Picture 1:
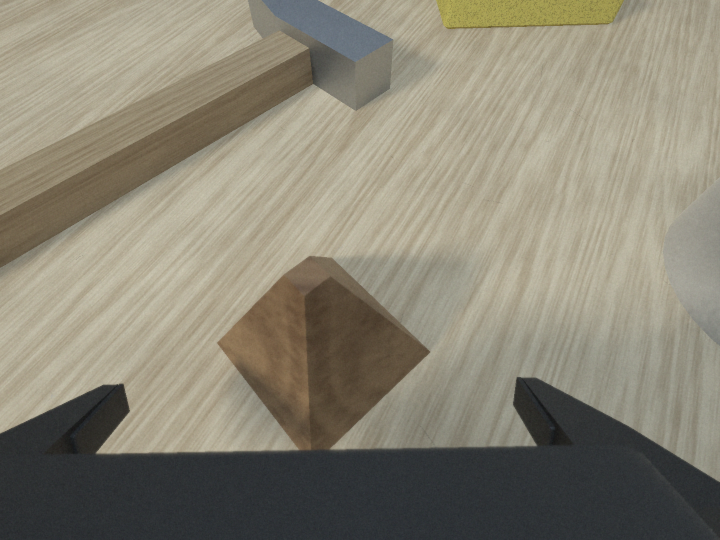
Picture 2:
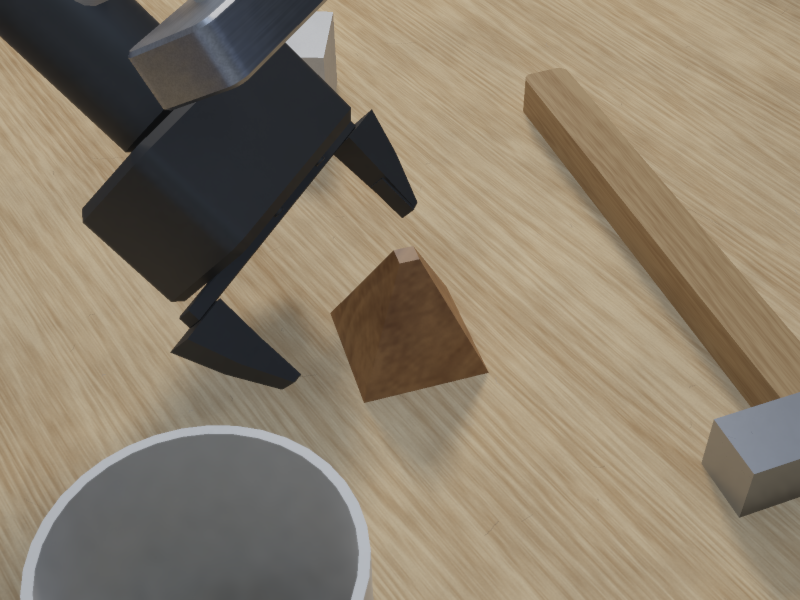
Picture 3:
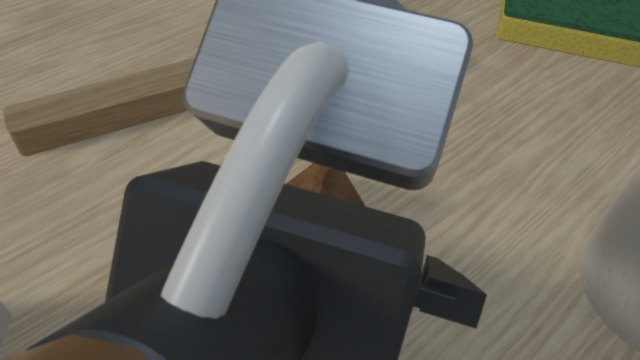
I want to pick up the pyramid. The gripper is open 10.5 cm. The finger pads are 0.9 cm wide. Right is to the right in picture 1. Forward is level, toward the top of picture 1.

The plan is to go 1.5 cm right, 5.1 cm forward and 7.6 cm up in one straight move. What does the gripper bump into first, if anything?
Nothing
